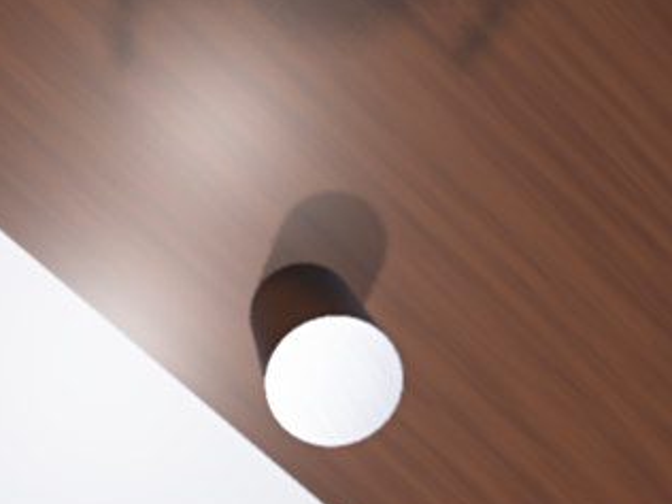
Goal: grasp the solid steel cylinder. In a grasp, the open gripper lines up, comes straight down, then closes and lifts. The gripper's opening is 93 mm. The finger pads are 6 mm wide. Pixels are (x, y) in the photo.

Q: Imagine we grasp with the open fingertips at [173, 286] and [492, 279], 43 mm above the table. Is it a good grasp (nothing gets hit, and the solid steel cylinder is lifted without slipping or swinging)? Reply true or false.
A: false
